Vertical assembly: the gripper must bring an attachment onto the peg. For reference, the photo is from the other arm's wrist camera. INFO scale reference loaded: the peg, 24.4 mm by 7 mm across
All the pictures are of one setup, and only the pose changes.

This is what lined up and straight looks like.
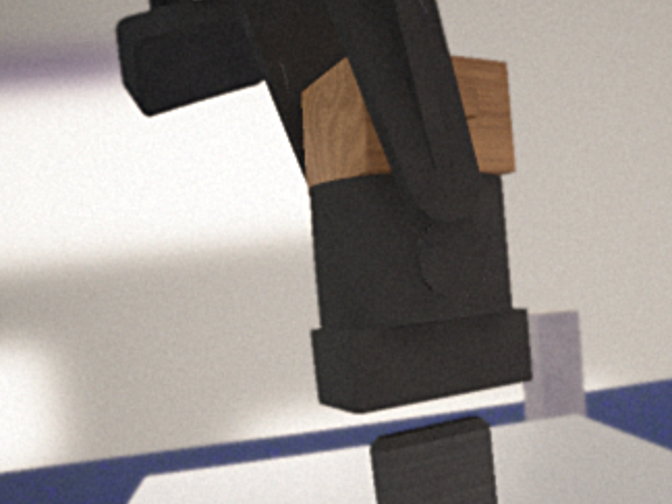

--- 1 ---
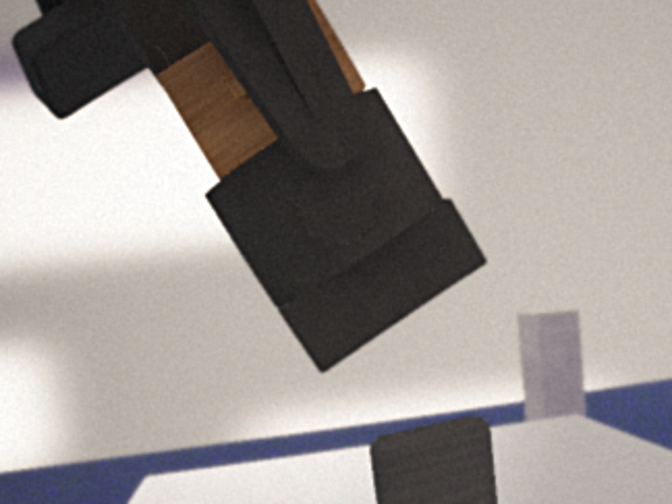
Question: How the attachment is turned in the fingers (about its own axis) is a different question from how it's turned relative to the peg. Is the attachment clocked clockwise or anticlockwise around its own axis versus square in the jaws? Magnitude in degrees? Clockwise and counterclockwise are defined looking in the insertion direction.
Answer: clockwise, 18 degrees

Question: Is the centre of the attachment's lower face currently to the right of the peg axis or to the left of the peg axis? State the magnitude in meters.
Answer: left, 0.0039 m

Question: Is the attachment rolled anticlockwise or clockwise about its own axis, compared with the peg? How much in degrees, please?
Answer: clockwise, 19 degrees

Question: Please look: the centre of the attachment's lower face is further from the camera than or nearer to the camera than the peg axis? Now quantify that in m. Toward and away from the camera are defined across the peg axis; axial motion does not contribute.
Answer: further, 0.0064 m

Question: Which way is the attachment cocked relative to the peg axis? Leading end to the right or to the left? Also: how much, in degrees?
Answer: right, 26 degrees
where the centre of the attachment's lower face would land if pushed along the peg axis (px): [408, 421]

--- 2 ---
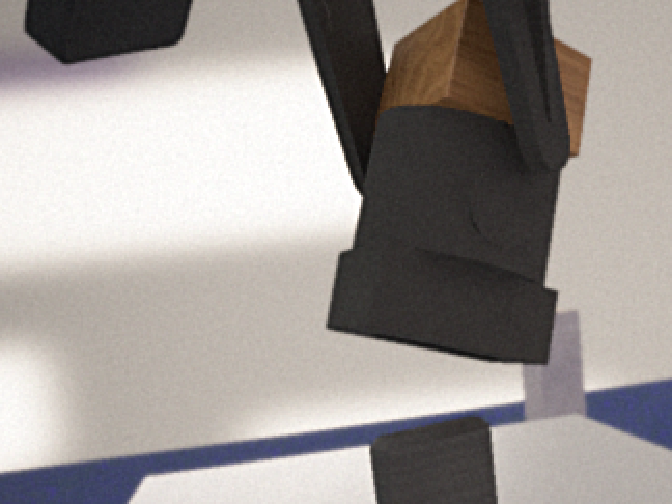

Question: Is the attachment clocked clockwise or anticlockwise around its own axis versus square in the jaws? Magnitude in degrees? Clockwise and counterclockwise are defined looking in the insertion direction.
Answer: clockwise, 23 degrees

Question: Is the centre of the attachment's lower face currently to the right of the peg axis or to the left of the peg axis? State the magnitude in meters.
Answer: right, 0.0027 m

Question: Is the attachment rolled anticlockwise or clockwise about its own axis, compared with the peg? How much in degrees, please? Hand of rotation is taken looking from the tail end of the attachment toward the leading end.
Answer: 0 degrees

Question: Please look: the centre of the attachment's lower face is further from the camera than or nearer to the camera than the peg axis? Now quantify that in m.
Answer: nearer, 0.0048 m

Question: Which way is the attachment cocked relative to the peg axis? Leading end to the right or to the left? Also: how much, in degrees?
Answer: left, 15 degrees
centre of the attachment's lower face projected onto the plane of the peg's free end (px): [446, 430]
